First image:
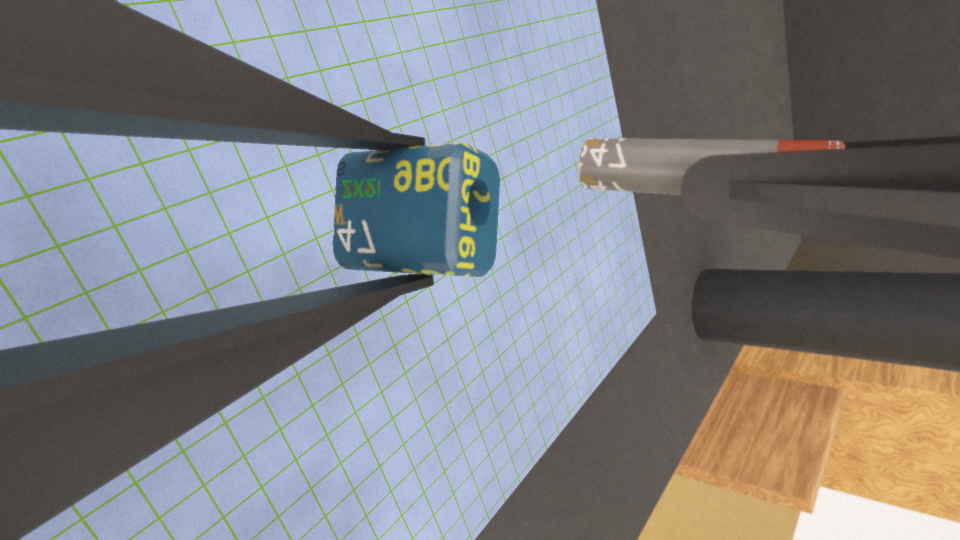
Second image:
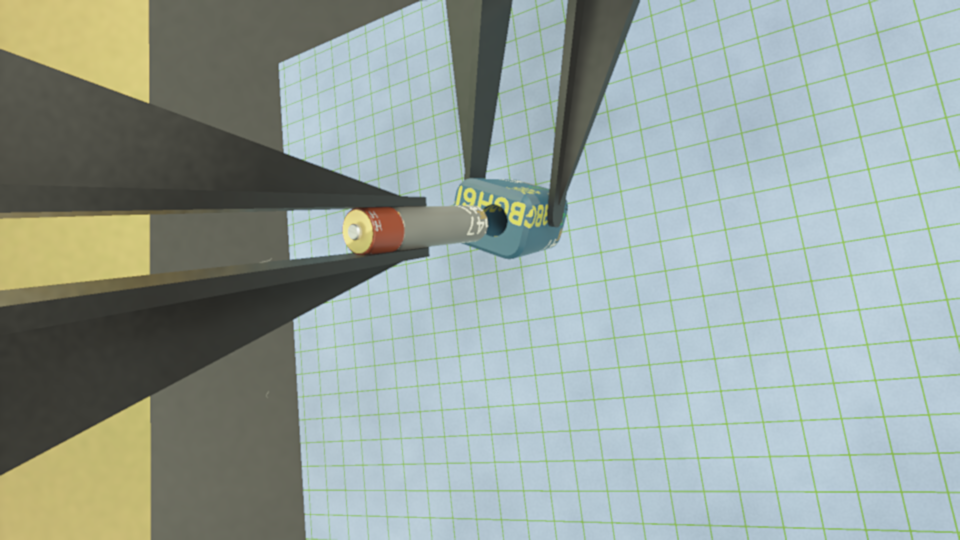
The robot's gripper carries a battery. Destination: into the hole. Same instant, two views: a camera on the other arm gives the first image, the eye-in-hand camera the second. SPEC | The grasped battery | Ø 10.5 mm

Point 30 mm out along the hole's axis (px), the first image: x=604, y=199
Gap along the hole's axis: 26.6 mm
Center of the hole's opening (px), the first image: x=479, y=202
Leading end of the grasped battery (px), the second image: x=473, y=223
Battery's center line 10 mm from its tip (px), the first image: x=634, y=165
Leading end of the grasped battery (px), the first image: x=586, y=163
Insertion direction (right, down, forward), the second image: [0.49, -0.14, 0.86]
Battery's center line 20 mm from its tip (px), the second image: x=428, y=226

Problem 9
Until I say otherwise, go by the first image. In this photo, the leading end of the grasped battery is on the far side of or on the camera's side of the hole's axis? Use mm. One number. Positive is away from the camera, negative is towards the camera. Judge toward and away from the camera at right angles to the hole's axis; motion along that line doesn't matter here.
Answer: -1.4

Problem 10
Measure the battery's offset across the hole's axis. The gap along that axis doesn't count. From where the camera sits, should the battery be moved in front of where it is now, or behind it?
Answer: behind

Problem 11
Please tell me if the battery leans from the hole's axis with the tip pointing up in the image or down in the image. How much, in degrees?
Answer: Up, 5°
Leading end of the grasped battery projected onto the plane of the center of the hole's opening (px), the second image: x=513, y=218
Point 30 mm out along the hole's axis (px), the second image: x=444, y=226
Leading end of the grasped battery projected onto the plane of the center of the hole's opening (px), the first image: x=475, y=170
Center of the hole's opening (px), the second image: x=493, y=220

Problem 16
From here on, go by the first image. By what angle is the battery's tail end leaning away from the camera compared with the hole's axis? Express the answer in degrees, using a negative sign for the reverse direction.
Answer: -1
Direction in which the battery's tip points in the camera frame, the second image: [0.57, -0.12, 0.81]

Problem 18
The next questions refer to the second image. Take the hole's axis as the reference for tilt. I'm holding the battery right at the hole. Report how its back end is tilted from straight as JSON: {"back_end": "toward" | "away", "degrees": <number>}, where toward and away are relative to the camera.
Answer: {"back_end": "away", "degrees": 5}

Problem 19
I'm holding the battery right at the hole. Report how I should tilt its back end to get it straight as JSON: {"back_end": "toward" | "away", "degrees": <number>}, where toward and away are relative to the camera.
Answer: {"back_end": "toward", "degrees": 5}
